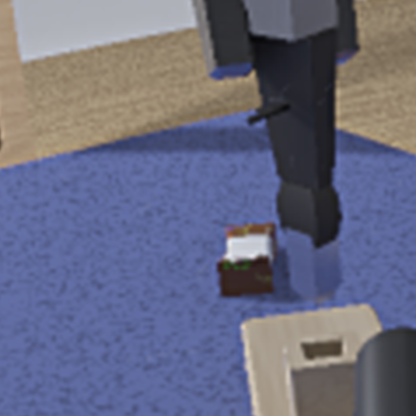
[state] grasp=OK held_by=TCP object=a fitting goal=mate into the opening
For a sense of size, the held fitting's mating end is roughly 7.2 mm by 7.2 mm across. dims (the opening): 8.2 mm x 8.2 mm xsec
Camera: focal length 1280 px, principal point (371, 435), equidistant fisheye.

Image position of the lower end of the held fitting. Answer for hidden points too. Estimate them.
(317, 297)
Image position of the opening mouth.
(323, 349)
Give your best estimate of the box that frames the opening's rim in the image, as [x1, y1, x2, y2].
[301, 338, 346, 359]
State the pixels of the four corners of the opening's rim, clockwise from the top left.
(301, 343), (341, 338), (346, 354), (305, 359)
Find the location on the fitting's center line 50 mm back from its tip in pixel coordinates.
(293, 57)
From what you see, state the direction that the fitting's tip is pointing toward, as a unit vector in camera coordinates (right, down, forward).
[0.07, 0.83, 0.55]
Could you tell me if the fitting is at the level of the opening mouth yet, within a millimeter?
no
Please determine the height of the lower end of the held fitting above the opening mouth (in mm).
10.4 mm
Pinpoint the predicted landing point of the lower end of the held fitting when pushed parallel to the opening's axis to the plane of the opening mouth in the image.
(322, 344)
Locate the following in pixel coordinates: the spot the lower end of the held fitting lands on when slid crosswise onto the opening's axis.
(319, 301)
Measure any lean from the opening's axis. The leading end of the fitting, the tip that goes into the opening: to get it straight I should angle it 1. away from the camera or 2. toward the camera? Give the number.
2
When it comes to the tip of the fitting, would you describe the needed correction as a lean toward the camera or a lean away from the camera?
Toward
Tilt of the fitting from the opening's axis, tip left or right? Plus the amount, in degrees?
0°
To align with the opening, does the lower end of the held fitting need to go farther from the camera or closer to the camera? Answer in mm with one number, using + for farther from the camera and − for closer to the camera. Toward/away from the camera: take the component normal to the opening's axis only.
-2.3
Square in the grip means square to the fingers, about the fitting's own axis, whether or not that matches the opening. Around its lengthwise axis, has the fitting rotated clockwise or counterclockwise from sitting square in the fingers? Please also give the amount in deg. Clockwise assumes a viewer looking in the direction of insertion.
Can't tell exactly from this view: somewhere between 13° counterclockwise and 58° counterclockwise. I'd look again from closer, or from another side.
